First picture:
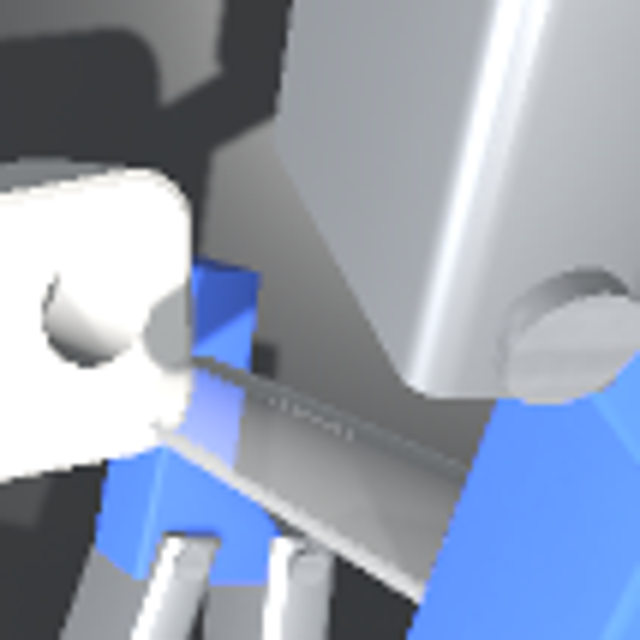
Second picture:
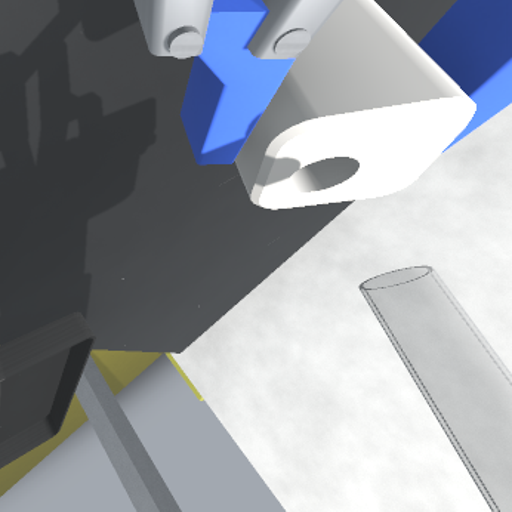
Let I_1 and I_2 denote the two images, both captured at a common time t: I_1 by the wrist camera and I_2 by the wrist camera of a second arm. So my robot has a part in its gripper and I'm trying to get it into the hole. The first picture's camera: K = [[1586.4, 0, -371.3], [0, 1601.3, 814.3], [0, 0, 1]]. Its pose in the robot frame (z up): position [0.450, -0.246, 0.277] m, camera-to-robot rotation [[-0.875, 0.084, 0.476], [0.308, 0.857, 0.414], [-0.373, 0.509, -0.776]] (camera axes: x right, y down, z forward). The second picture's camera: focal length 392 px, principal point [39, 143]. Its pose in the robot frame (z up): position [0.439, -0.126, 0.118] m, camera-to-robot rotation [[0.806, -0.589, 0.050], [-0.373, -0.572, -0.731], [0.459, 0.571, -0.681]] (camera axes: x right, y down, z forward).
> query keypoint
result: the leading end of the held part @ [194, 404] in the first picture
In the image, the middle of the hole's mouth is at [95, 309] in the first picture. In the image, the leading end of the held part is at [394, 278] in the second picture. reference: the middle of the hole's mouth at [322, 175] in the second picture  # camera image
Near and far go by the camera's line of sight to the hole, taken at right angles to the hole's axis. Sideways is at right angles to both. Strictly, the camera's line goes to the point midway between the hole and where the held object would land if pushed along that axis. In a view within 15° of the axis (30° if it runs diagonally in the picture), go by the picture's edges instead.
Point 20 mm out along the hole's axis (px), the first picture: [168, 334]
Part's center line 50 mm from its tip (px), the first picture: [439, 532]
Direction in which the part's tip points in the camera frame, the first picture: [-0.02, -0.41, 0.91]
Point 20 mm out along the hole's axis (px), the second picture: [380, 279]
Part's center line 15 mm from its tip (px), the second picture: [475, 400]
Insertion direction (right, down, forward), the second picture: [-0.02, -0.78, 0.62]
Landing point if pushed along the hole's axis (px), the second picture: [323, 156]
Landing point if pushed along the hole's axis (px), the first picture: [113, 369]
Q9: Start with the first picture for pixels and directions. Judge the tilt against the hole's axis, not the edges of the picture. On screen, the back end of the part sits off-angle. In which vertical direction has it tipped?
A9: Down
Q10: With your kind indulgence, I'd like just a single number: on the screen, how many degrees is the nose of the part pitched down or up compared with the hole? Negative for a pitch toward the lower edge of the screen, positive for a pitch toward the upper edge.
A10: +2°
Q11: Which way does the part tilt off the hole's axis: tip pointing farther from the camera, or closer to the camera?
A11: Farther
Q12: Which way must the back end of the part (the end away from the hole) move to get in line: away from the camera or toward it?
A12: Away from the camera
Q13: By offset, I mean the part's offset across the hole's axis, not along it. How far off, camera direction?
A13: 5 mm too far from the camera.
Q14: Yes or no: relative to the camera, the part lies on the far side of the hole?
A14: Yes
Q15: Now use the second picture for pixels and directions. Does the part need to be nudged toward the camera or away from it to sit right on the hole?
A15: Away from it
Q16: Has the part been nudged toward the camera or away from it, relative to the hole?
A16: Toward it
